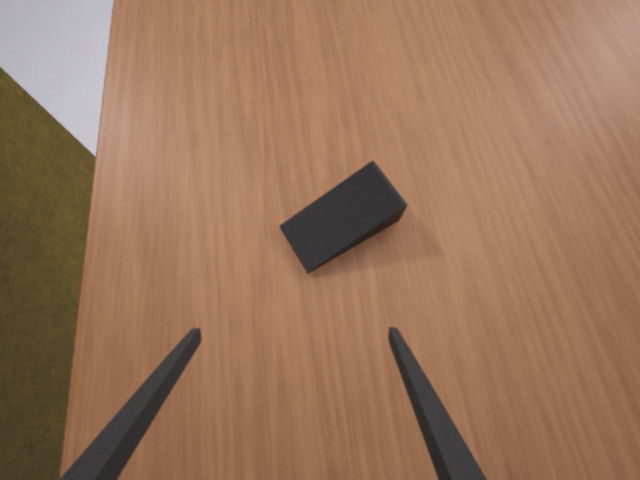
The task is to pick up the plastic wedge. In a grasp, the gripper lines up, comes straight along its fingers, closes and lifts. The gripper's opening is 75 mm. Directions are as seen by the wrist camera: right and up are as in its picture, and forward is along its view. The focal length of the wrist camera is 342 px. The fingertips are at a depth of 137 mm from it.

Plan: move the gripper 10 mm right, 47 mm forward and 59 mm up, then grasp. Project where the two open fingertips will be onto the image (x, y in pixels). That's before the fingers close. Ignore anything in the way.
[250, 199] and [389, 198]

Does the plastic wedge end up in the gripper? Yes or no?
No

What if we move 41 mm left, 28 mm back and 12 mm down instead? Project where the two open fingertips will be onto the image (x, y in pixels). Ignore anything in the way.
[42, 395] and [277, 394]

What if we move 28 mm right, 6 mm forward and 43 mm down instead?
[273, 434] and [453, 434]

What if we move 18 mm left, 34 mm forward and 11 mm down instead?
[187, 337] and [338, 337]

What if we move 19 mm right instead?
[248, 333] and [436, 333]

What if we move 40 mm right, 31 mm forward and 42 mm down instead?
[303, 403] and [456, 402]

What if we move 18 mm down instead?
[200, 377] and [387, 377]
